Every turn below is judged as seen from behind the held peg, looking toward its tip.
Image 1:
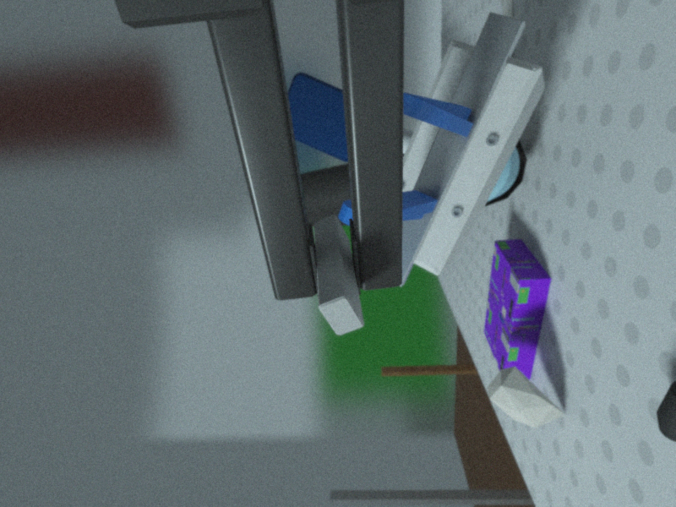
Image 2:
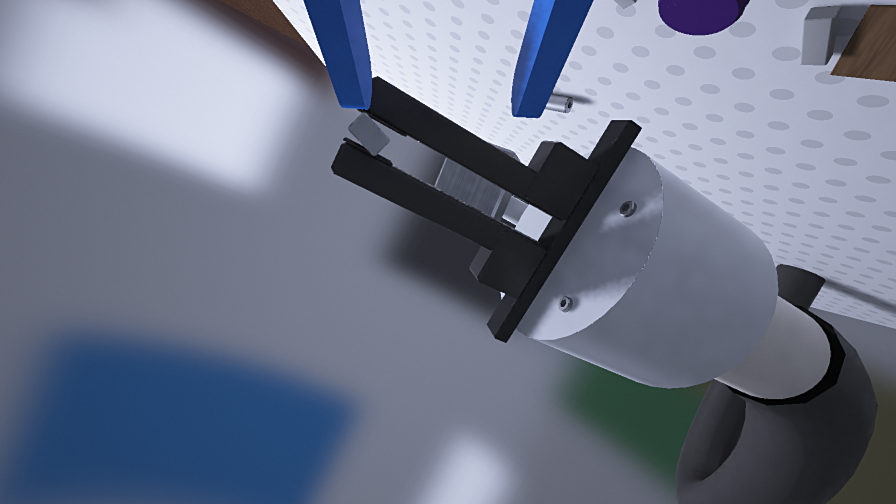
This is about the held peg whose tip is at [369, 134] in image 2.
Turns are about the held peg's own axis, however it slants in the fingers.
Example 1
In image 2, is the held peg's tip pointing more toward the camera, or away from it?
toward

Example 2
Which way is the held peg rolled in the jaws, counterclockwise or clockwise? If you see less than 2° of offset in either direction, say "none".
counterclockwise
